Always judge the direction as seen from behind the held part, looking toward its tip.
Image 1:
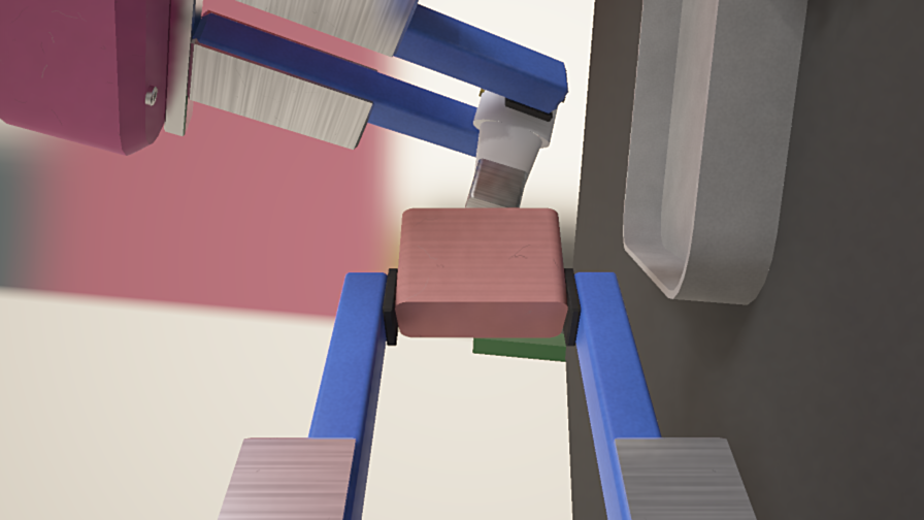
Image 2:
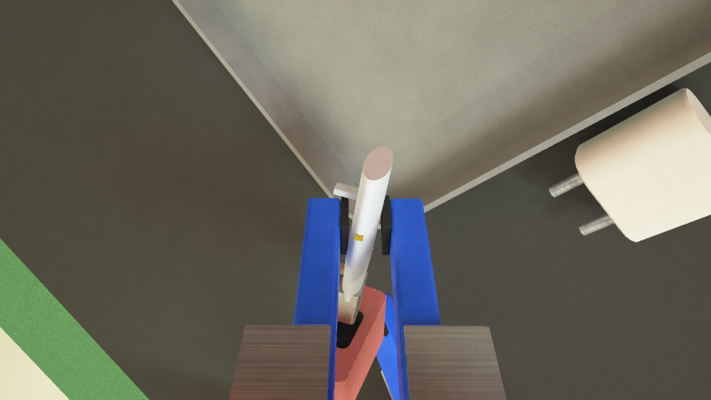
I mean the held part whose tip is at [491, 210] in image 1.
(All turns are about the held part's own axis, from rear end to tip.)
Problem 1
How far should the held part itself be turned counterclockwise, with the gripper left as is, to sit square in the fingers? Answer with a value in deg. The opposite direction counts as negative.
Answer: 13
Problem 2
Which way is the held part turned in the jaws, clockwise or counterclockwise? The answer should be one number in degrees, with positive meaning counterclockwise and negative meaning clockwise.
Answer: -13
